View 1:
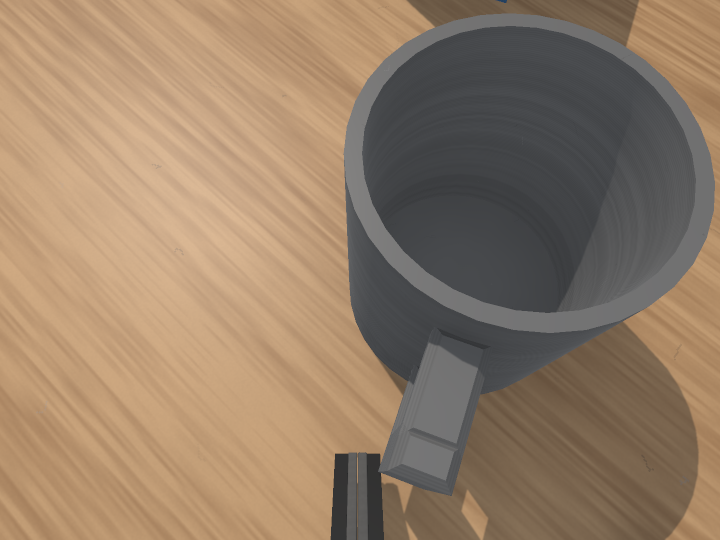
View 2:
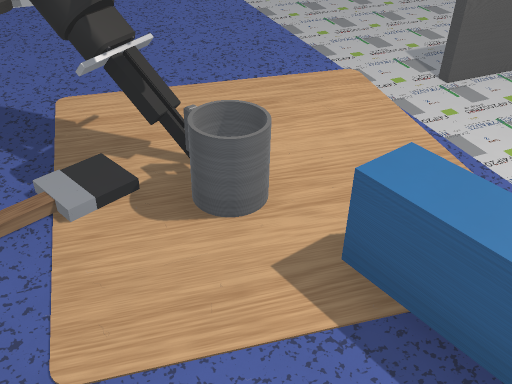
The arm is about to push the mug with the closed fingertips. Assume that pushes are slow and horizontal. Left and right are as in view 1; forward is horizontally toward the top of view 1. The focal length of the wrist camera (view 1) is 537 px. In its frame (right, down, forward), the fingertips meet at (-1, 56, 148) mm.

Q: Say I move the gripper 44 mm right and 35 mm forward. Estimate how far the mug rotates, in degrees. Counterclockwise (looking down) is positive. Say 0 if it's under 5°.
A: 34
